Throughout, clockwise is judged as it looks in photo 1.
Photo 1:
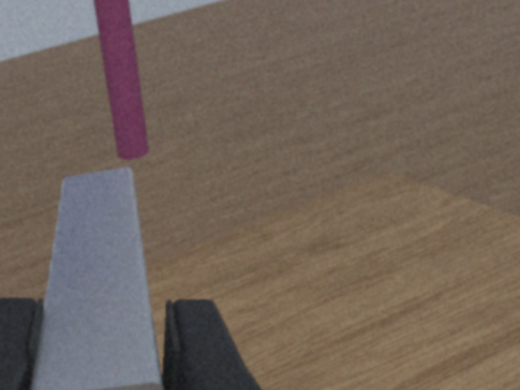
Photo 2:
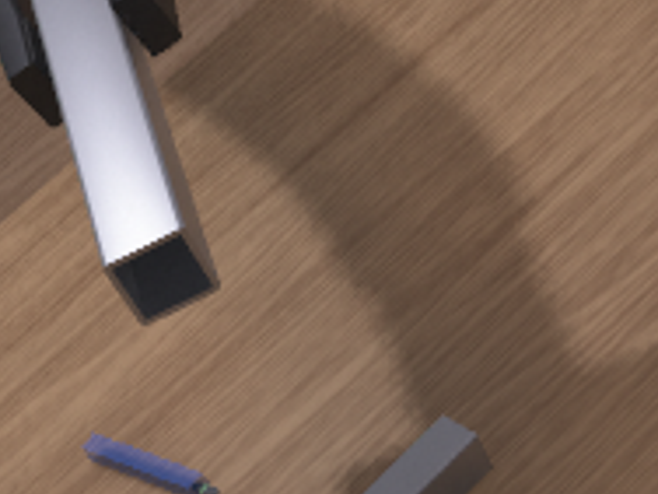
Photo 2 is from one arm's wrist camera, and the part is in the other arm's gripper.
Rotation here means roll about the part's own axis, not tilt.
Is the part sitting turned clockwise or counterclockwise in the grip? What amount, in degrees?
counterclockwise, 10 deg
